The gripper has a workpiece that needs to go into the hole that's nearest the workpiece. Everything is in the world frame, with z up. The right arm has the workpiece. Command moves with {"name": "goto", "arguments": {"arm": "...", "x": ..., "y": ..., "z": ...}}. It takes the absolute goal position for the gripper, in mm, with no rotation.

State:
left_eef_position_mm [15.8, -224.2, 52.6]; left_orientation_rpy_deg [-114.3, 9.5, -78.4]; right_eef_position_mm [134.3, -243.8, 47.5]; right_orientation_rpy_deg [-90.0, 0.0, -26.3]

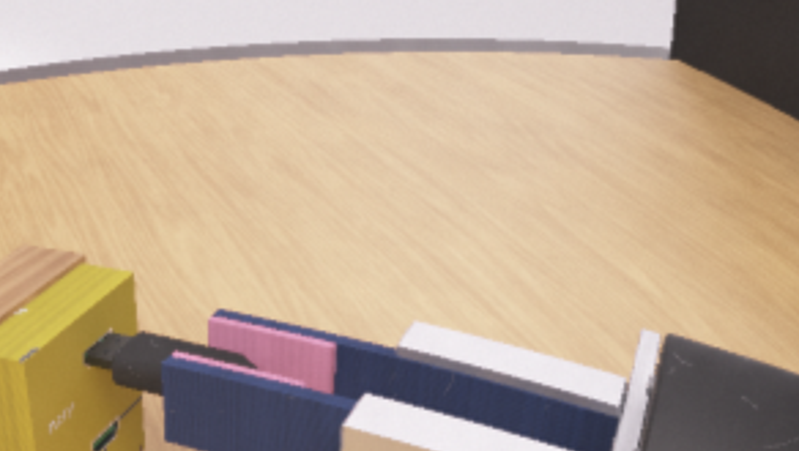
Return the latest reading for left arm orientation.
[-114.3, 9.5, -78.4]
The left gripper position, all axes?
[15.8, -224.2, 52.6]
